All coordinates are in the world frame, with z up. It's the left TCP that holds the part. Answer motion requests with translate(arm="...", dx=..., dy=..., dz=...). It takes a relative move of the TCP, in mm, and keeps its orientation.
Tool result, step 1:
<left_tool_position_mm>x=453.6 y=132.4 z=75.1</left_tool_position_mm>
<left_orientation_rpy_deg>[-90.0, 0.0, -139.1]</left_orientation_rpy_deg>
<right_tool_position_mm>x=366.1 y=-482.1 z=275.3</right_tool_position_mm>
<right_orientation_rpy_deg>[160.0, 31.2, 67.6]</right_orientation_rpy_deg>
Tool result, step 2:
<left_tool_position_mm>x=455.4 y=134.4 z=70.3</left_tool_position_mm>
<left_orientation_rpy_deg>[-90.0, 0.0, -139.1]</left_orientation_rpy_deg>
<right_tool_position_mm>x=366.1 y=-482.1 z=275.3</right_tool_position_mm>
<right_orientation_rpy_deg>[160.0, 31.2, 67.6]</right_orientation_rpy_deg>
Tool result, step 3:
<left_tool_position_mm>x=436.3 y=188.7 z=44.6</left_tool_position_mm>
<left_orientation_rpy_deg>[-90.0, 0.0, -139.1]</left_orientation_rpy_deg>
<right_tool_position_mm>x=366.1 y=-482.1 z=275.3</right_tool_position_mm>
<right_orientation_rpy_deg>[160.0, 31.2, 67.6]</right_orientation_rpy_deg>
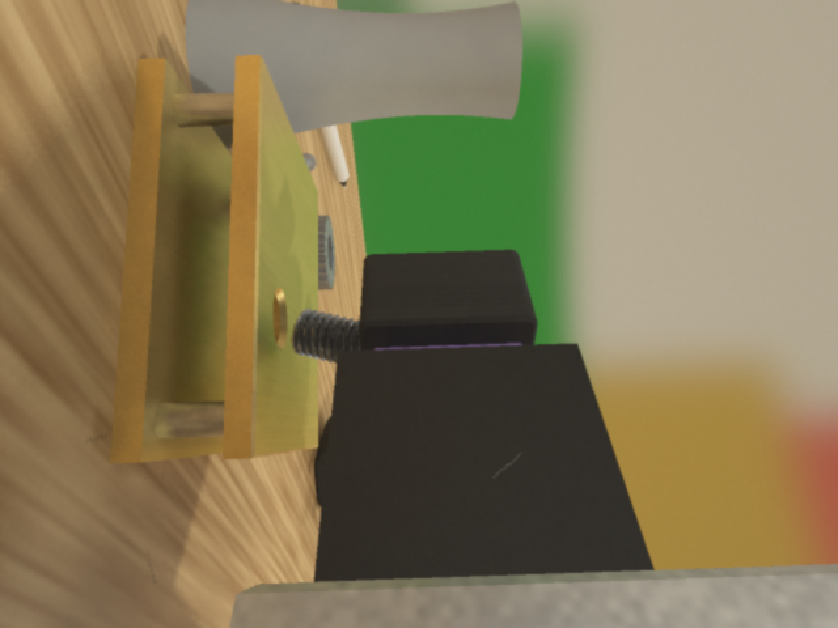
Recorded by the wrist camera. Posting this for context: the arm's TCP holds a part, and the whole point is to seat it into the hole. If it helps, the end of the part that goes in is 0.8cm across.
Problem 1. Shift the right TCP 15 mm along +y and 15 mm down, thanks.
translate(arm="right", dx=0.0, dy=15.0, dz=-15.0)
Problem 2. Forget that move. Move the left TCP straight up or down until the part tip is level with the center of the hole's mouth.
translate(arm="left", dx=0.0, dy=0.0, dz=-3.0)
